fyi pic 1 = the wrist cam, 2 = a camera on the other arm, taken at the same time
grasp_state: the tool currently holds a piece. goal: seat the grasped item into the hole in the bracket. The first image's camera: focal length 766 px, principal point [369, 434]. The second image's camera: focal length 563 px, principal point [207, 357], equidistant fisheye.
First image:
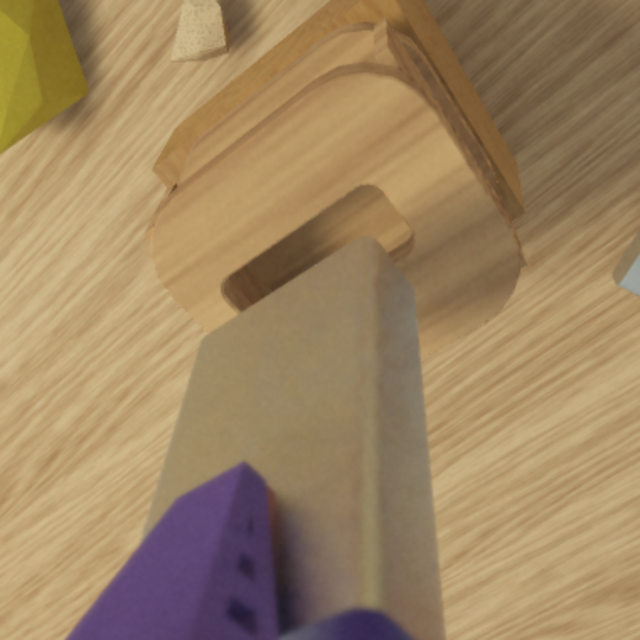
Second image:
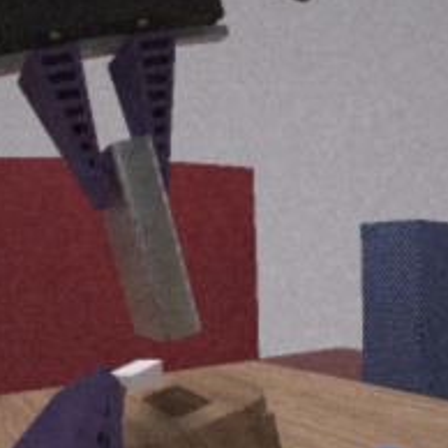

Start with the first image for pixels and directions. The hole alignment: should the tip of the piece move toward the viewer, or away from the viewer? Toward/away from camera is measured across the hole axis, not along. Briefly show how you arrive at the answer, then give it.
The first image: tip at [304, 322], hole at [317, 267]
The second image: tip at [166, 331], hole at [174, 399]
Let g be the gap along the axis, d the offset away from the first image's camera, and s the offset to the right in the first image
s ≈ -1.1 mm
In the first image it looks 9.7 mm out along the axis: 0.47 g + 0.88 d + 0.01 s = 9.7
In the second image it looks 27.1 mm out along the axis: 0.95 g + 0.13 d - 0.27 s = 27.1
Solving: g = 28.8 mm, d = -4.4 mm
=> Away
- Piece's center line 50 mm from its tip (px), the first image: [279, 529]
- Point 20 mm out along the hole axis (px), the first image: [311, 317]
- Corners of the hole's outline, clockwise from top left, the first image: [215, 287], [372, 177], [422, 247], [269, 344]
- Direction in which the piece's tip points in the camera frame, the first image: [0.00, -0.65, 0.76]
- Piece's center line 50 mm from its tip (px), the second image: [133, 209]
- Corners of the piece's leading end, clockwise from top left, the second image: [133, 333], [167, 321], [203, 329], [165, 342]
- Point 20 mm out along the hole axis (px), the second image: [161, 354]
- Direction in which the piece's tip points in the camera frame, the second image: [0.25, 0.94, 0.25]
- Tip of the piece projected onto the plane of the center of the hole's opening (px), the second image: [184, 397]
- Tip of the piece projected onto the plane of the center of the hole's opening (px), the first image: [313, 247]
